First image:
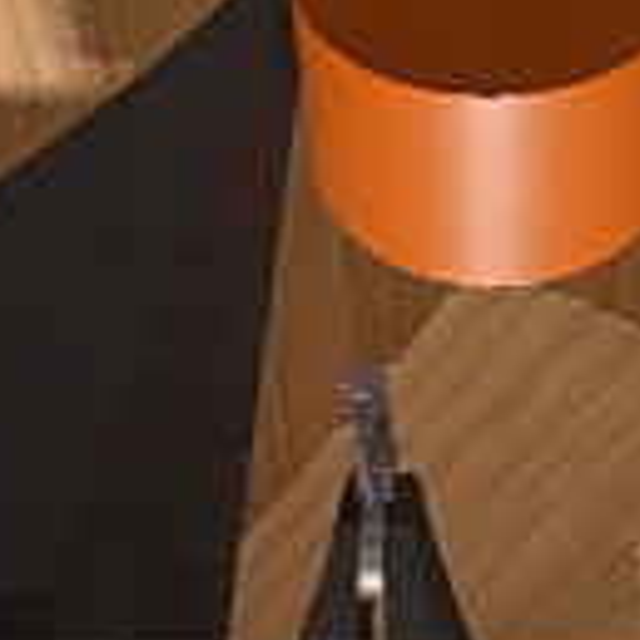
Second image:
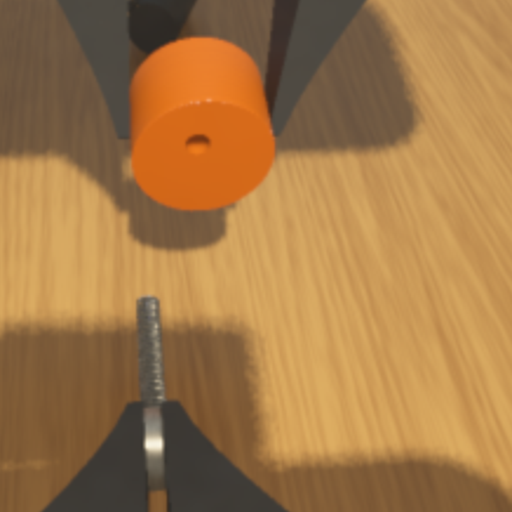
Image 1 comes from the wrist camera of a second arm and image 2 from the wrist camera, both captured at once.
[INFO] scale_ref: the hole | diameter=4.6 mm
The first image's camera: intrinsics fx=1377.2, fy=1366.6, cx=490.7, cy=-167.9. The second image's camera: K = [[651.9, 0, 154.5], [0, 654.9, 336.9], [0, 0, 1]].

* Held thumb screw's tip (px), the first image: [363, 376]
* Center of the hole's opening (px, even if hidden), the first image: [477, 176]
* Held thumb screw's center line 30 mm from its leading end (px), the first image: [383, 541]
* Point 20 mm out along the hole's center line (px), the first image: [482, 344]
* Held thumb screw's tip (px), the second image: [147, 301]
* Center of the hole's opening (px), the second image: [197, 144]
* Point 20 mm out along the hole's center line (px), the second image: [208, 228]
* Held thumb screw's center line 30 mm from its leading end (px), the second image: [156, 482]
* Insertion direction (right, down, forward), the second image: [-0.05, -0.85, 0.53]
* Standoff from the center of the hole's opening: 31.1 mm
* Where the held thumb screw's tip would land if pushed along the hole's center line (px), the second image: [140, 164]
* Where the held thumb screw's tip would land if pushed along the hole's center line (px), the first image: [335, 129]
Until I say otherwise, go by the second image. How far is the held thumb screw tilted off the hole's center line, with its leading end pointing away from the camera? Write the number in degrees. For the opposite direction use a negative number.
-2
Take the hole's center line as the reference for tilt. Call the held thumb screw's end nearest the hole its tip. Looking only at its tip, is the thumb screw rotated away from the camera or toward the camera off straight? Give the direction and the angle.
Toward the camera, 2°
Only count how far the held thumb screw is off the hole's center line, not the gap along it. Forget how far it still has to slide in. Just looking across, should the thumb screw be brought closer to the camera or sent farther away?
closer
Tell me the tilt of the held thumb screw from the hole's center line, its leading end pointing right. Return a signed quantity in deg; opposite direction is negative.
0
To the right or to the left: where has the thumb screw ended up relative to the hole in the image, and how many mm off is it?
To the left, 10.9 mm
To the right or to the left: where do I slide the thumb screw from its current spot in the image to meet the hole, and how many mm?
To the right, 10.9 mm
